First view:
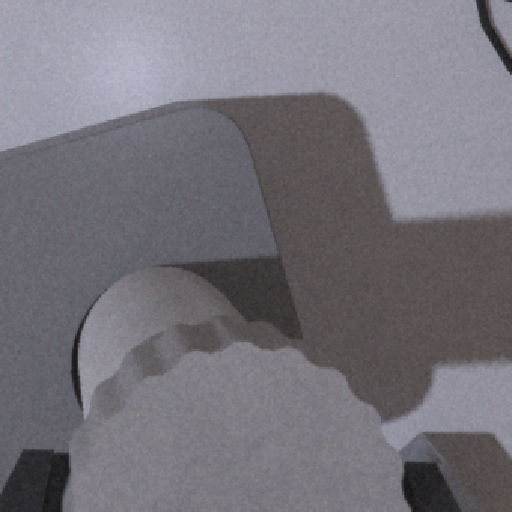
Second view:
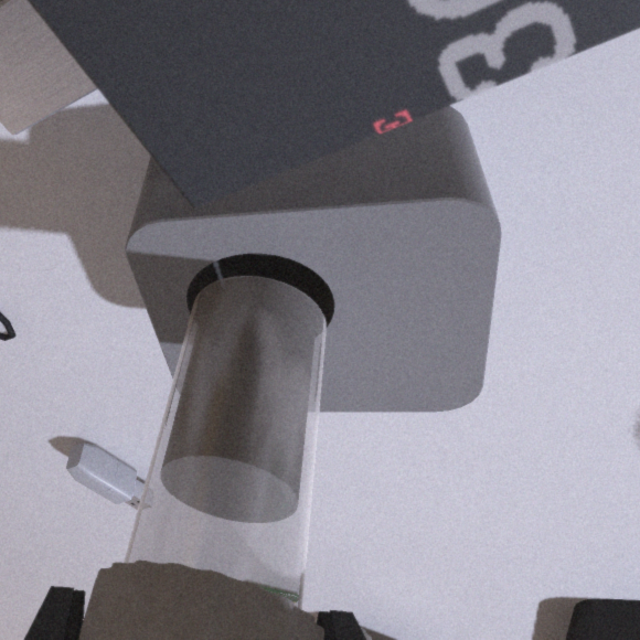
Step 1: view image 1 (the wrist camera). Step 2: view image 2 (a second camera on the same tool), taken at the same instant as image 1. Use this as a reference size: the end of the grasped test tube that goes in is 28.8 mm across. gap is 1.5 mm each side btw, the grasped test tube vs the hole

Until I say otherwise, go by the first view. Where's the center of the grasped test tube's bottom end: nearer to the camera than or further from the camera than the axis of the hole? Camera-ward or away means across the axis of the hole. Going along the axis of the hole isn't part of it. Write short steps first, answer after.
The first view: leading end at (159, 351), hole at (160, 361)
The second view: leading end at (258, 317), hole at (259, 305)
Let g be the gap along the axis, d the offset away from the first view's camera, and s the offset to the right in the first view
s ≈ 0.0 mm
In the first view it looks -1.7 mm out along the axis: 0.29 g + 0.96 d = -1.7
In the second view it looks 2.5 mm out along the axis: 0.76 g - 0.65 d + 0.02 s = 2.5
Solving: g = 1.4 mm, d = -2.2 mm
So: nearer
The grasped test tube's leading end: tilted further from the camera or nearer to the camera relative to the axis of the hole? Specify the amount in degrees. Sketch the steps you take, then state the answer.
If it were straight, the grasped test tube would be seen about 16° from end-on
It's seen about 15° from end-on
Its rear end leans 16 - 15 = 1° nearer to the camera, so its leading end points further from the camera
So: further, 1°
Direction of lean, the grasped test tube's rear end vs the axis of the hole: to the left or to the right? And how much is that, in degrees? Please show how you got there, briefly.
Leading end at (159, 351)
50 mm back along its center line: (208, 456)
If it were straight, that would be at (173, 476)
The difference has a component of 37.3 px to the right
At about 8.17 px/mm, that's 37.3 / 8.17 = 4.6 mm
Its rear end leans asin(4.6 / 50) = 5° that way, so its leading end points to the left
So: right, 5°
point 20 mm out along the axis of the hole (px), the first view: (165, 402)
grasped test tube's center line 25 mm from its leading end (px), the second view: (240, 420)
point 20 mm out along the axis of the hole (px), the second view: (254, 384)
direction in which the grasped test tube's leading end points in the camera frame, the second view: [0.23, -0.68, 0.70]
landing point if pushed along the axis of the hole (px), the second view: (259, 312)
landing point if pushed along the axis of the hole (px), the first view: (159, 348)
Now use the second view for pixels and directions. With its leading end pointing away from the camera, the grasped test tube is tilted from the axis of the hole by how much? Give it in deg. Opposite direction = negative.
-2
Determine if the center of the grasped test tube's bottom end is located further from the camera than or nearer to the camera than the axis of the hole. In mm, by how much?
further, 2.2 mm
